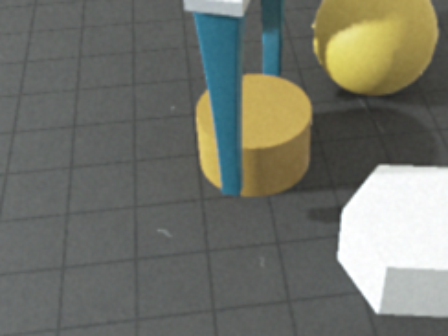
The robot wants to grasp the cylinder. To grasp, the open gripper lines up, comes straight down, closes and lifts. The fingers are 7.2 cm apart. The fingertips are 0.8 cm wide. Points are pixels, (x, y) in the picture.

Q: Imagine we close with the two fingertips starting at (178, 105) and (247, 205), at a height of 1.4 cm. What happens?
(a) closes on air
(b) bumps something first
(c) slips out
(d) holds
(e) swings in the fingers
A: c
